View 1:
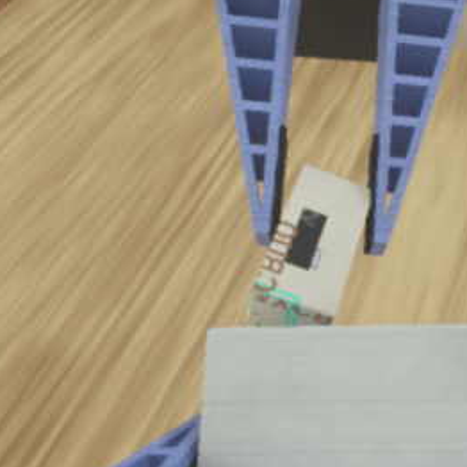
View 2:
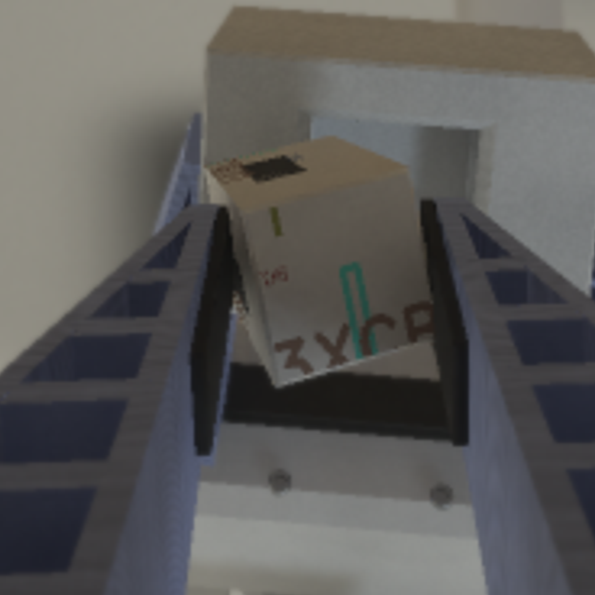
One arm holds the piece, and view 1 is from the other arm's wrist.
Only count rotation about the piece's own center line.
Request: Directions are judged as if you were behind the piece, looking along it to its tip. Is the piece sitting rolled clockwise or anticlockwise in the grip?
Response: anticlockwise
